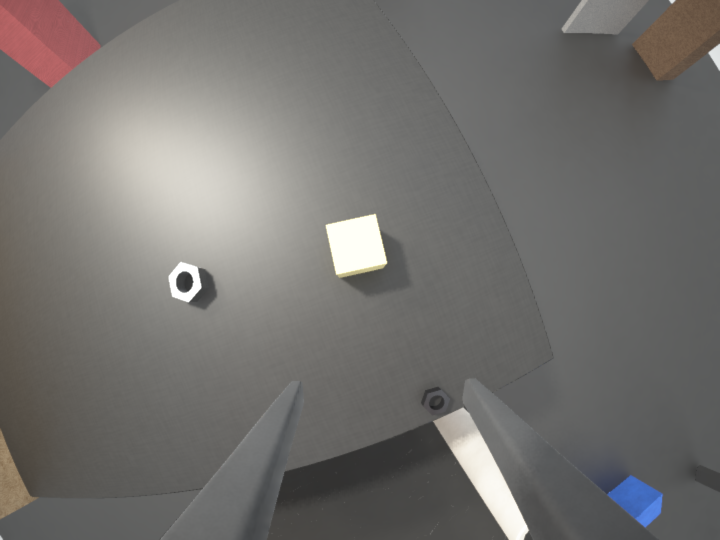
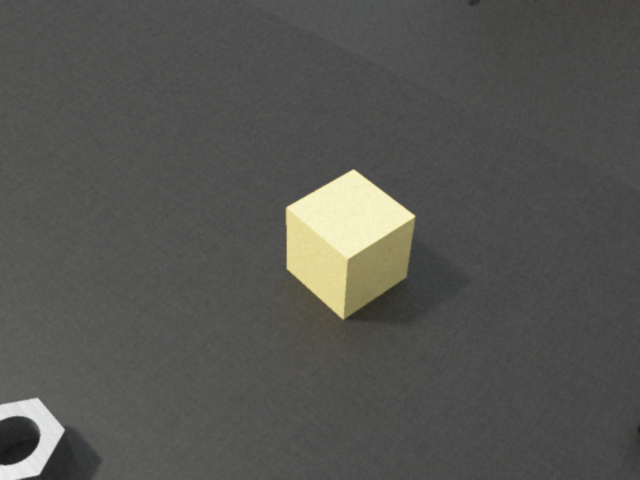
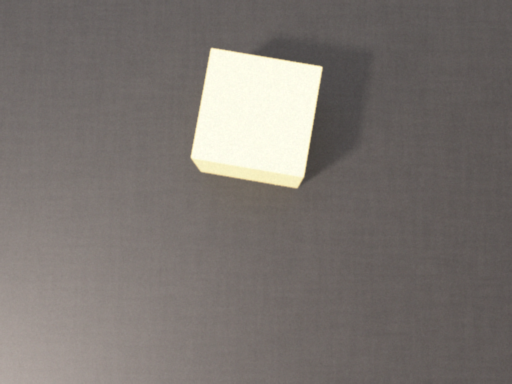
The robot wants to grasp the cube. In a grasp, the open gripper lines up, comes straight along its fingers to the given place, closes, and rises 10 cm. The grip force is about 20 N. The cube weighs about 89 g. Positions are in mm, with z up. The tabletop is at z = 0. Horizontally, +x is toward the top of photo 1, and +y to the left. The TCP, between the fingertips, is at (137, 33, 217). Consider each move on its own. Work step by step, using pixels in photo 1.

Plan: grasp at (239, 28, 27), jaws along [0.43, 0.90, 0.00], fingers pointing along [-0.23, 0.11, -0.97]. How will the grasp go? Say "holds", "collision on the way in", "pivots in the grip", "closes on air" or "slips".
Open fingertips: (346, 217) and (402, 243)
Their height above the table: 27 mm
Way in: clear.
The fingers overlap it by 21 mm from their tips.
They meet a corner or a slope.
That's too steep for friction to hold.
Answer: slips

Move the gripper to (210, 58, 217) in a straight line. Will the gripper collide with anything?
Path of the gripper's tip: (385, 393) to (319, 197)
Height above the table: 217 mm to 217 mm
Nothing is in the way.
Answer: No.

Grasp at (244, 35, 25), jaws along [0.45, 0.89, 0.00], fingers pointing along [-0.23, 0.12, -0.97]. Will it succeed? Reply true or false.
Open fingertips: (339, 212) and (394, 239)
Their height above the table: 25 mm
Way in: clear.
The fingers overlap it by 23 mm from their tips.
They meet a corner or a slope.
That's too steep for friction to hold.
Answer: false

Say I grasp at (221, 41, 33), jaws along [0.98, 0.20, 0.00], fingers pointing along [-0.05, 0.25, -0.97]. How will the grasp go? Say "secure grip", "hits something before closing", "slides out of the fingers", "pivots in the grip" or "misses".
Open fingertips: (353, 216) and (366, 278)
Their height above the table: 33 mm
Way in: clear.
The fingers overlap it by 15 mm from their tips.
Width at the pads: 45 mm
Once gripped, the pads press on it head-on.
Weight: about 89 g
Center of mass: (356, 247)
The pads can hold that.
Answer: secure grip

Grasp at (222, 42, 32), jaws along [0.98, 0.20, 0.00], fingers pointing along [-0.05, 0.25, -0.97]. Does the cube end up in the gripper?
Open fingertips: (353, 216) and (365, 278)
Their height above the table: 32 mm
Way in: clear.
The fingers overlap it by 16 mm from their tips.
Width at the pads: 45 mm
Once gripped, the pads press on it head-on.
Weight: about 89 g
Center of mass: (356, 247)
The pads can hold that.
Answer: Yes.
